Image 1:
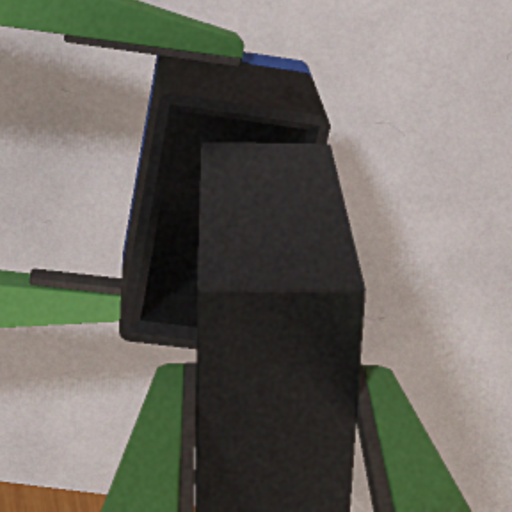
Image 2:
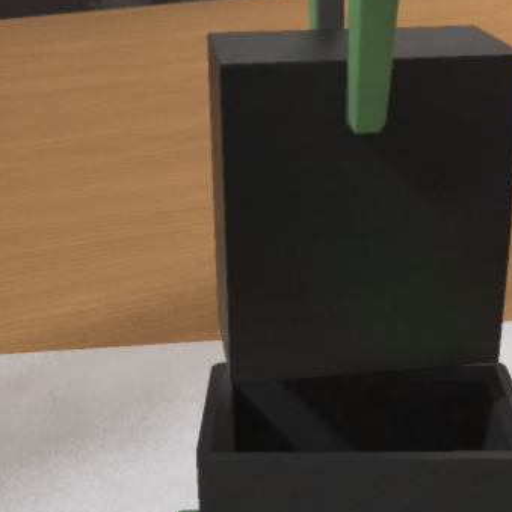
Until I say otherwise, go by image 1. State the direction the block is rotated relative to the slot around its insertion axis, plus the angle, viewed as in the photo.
counterclockwise, 9°
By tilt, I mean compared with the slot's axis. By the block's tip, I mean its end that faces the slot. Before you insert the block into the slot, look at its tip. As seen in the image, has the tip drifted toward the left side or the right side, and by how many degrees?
The right side, 3 degrees
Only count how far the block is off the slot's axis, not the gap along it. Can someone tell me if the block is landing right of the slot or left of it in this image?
It's landing right of it.
